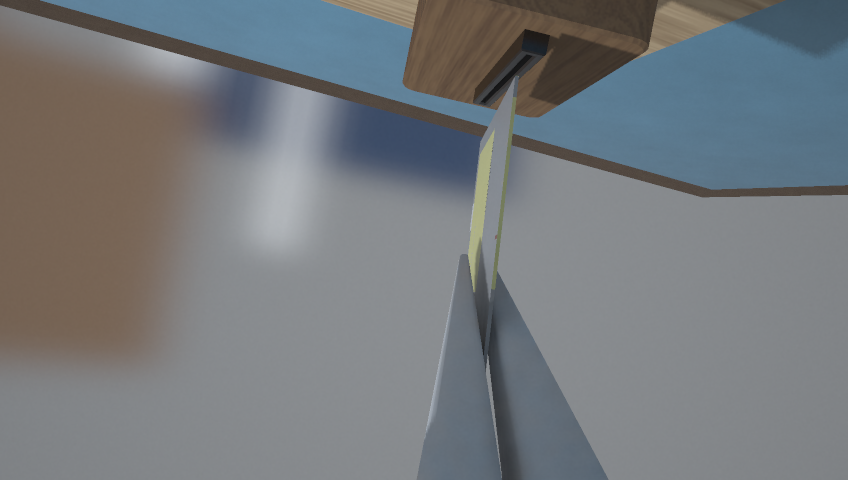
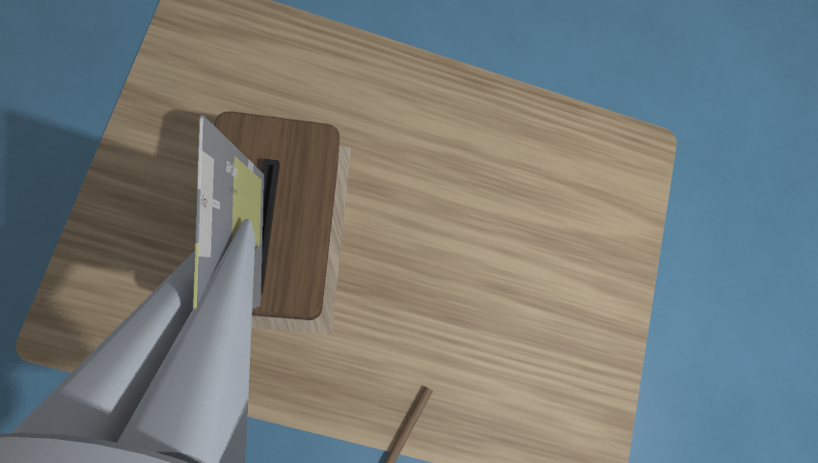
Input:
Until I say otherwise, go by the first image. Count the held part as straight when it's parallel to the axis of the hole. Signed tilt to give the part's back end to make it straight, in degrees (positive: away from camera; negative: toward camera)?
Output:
+7°

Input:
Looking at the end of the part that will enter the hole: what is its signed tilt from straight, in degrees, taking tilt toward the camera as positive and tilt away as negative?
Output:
-7°

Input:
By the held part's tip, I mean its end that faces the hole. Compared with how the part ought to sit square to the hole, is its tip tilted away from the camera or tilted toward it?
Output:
Away from the camera

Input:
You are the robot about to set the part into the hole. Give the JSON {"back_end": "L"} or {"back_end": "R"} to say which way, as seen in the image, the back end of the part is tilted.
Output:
{"back_end": "R"}

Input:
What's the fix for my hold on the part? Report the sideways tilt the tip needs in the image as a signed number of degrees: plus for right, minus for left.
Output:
4°

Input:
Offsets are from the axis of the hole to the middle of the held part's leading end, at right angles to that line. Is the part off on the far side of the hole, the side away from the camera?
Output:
No

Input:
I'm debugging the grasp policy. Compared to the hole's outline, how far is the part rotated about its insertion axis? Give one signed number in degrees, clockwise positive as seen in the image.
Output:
-5°

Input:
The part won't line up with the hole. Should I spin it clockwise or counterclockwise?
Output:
Spin it 5° clockwise.

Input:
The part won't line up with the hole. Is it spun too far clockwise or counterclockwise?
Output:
It's spun 5° too far counterclockwise.
